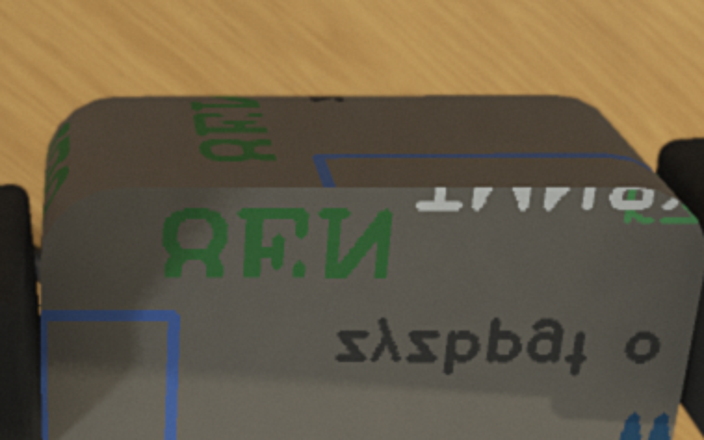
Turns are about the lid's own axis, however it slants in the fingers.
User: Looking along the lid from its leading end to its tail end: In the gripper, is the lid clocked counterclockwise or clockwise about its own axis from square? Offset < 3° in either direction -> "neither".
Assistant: counterclockwise
